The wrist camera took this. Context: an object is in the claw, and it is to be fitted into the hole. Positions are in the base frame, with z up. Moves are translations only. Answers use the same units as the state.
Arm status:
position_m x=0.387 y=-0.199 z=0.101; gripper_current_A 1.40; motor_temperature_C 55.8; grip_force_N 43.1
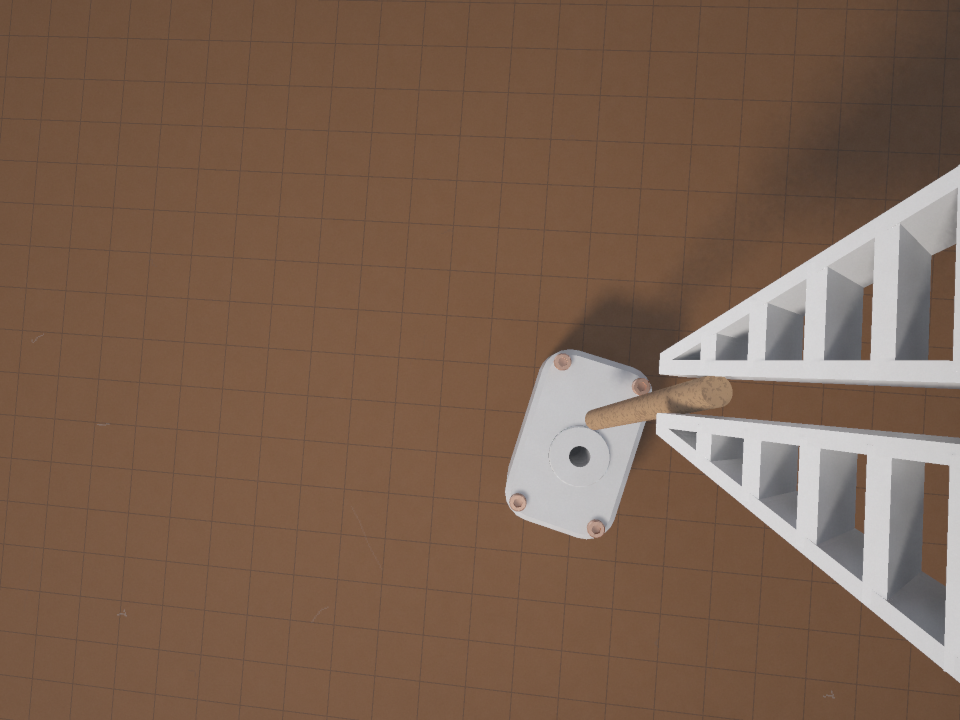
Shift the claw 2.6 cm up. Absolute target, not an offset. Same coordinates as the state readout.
x=0.387 y=-0.199 z=0.127
